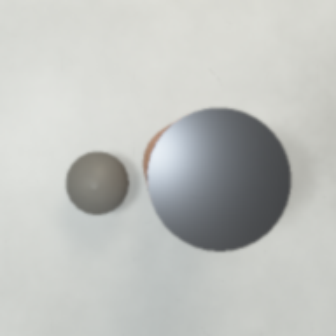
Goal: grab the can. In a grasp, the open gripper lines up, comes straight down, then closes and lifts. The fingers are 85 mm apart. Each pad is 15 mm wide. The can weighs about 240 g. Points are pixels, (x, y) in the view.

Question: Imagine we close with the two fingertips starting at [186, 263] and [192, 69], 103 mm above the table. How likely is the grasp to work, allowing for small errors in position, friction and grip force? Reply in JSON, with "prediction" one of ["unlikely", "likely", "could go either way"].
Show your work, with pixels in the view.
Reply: Way in: clear.
The fingers overlap it by 31 mm from their tips.
Width at the pads: 53 mm
Once gripped, the pads press on it head-on.
Weight: about 240 g
Center of mass: [195, 168], 7 mm horizontally from the middle of where it's gripped
The pads can hold that.
Answer: {"prediction": "likely"}
